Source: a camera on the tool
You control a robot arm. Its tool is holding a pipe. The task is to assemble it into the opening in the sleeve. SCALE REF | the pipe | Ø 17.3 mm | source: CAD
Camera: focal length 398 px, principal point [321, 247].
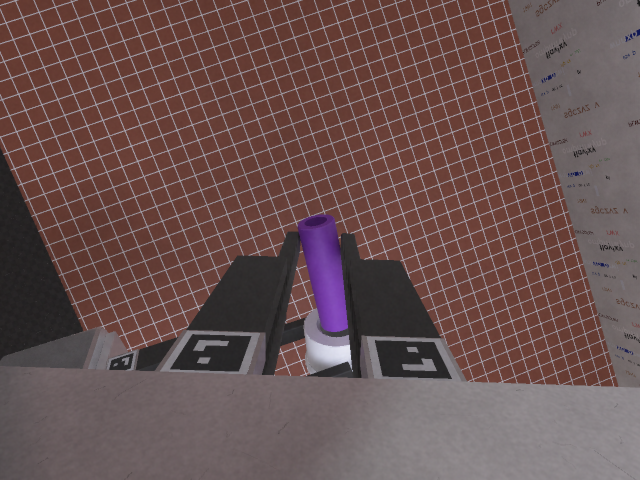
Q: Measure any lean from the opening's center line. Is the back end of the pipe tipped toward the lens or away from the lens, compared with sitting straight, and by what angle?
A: Away from the lens, 4°

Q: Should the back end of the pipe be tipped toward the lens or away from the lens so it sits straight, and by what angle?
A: Toward the lens, 4°

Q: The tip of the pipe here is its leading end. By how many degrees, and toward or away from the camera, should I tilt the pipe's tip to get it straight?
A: 4 degrees, away from the camera.

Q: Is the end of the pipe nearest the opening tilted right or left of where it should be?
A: right
